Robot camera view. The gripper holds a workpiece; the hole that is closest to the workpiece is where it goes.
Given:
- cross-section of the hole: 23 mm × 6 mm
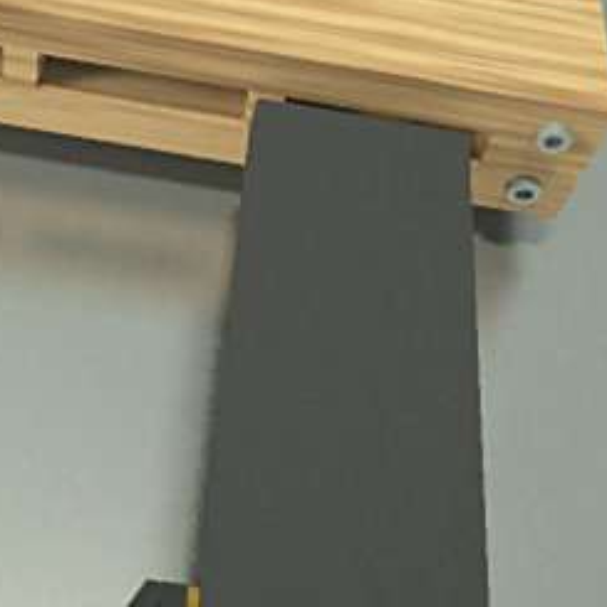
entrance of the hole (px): (383, 131)
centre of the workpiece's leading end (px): (358, 130)
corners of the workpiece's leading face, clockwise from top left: (257, 95), (469, 133), (454, 163), (249, 127)
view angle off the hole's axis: 51°
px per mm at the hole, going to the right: 9.2
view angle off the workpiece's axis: 51°
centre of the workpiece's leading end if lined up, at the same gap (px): (383, 157)

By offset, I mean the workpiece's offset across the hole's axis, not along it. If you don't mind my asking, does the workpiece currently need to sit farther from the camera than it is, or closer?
farther

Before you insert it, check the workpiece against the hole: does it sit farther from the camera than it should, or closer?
Closer

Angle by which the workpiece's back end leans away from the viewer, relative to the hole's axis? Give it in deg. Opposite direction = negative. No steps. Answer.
0

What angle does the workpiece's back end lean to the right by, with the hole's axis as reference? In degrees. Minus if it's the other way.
0
